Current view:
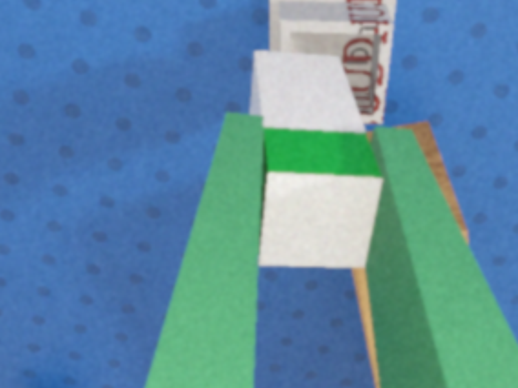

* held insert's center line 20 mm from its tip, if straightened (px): (293, 140)
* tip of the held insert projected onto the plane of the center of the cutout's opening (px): (292, 85)
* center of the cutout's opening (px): (333, 75)
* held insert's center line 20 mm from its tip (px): (302, 138)
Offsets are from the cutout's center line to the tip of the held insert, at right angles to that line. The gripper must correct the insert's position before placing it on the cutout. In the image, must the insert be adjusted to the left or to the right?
To the right
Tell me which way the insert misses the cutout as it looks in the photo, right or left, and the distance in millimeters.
Left, 8.7 millimeters
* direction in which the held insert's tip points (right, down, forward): [-0.11, -0.55, 0.83]
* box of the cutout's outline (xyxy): [287, 31, 381, 115]
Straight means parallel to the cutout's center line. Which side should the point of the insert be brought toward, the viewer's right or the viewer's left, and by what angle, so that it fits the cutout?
The viewer's right, 4°
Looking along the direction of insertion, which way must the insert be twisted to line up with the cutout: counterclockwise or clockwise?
counterclockwise
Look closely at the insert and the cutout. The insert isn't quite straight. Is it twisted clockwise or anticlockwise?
clockwise
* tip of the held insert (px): (292, 92)
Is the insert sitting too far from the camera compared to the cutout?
Yes
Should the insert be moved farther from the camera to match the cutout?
No
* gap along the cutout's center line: 3.3 mm
